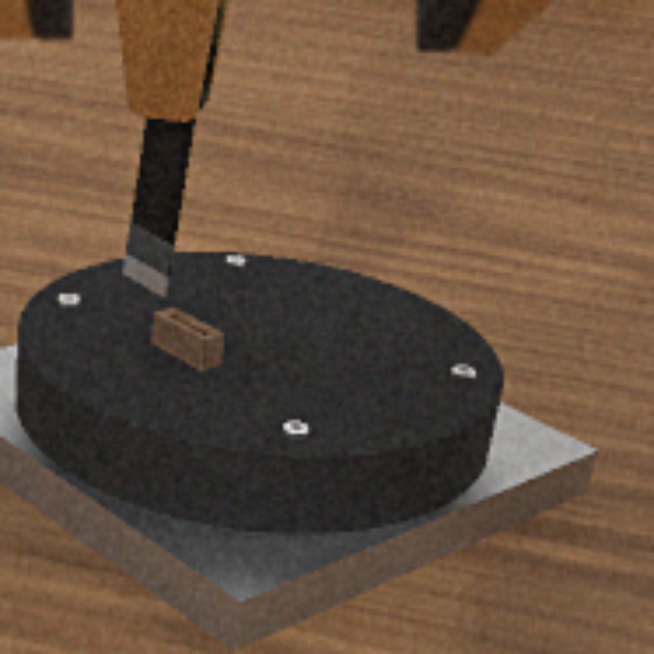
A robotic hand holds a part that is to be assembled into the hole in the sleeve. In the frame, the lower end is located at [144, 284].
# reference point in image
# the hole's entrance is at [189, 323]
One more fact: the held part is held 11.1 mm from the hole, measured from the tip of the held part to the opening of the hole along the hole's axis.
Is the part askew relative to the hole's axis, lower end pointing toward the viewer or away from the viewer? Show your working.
Lower end at [144, 284]
30 mm back along its center line: [170, 122]
If it were straight, that would be at [159, 114]
The difference has a component of 5.7 px toward the viewer
At about 1.69 px/mm, that's 5.7 / 1.69 = 3.4 mm
Its top leans asin(3.4 / 30) = 7° that way, so its lower end points away from the viewer
So: away
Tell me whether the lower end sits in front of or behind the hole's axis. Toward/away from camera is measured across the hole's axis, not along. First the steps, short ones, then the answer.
Lower end at [144, 284], hole at [189, 323]
Gap along the axis ≈ 11.1 mm
Pushed straight in, it lands at [139, 342]
Its miss has a component of 23.7 px toward the viewer
Scale that way ≈ 2.21 px/mm
Offset = 23.7 / 2.21 = 10.7 mm
So: in front
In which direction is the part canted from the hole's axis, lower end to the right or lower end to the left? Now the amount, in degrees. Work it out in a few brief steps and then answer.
Lower end at [144, 284]
30 mm back along its center line: [170, 122]
If it were straight, that would be at [159, 114]
The difference has a component of 11.8 px to the right
At about 6.11 px/mm, that's 11.8 / 6.11 = 1.9 mm
Its top leans asin(1.9 / 30) = 4° that way, so its lower end points to the left
So: 4° left
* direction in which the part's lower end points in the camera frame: [-0.16, 0.80, 0.58]
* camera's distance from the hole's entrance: 27.9 cm
